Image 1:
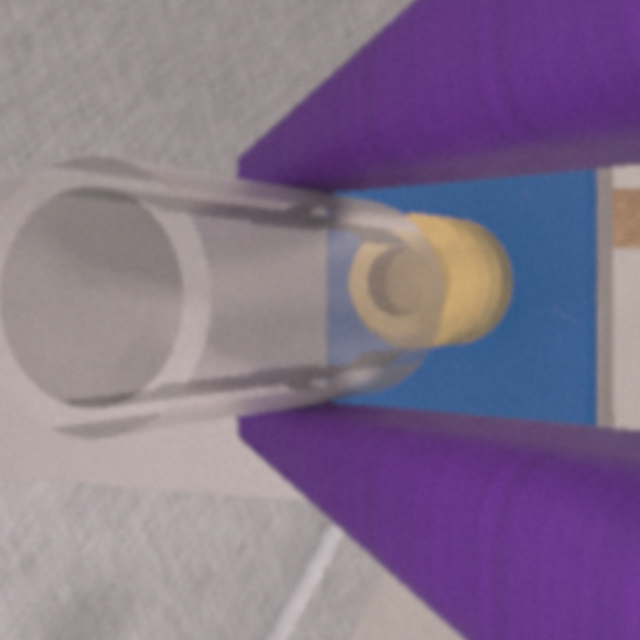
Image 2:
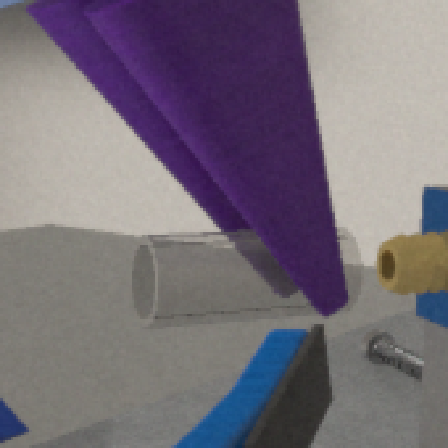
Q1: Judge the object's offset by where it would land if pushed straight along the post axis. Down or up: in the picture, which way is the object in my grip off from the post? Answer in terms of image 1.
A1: down
